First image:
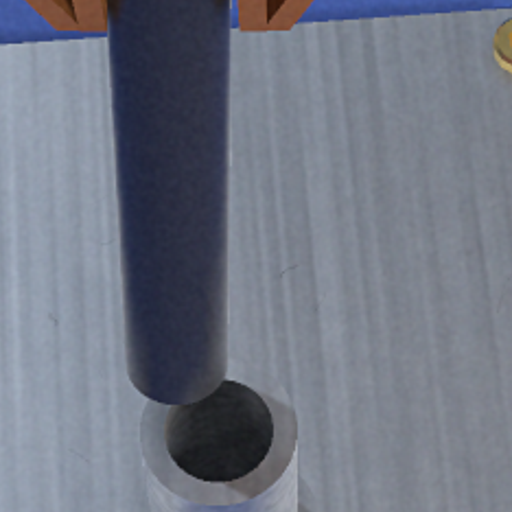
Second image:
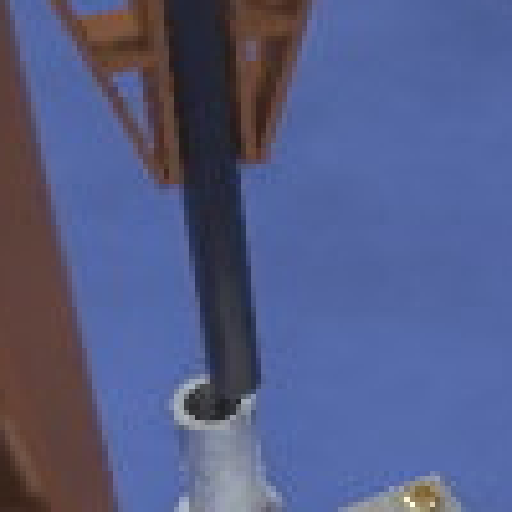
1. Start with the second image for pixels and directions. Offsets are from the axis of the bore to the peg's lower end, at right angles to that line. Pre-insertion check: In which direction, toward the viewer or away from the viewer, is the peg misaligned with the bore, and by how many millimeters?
Toward the viewer, 2.2 mm
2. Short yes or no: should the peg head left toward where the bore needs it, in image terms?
Yes
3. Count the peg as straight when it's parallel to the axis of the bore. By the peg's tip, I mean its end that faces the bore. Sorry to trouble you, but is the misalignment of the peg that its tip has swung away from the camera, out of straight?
Yes
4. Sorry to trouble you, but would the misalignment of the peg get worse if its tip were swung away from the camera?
Yes
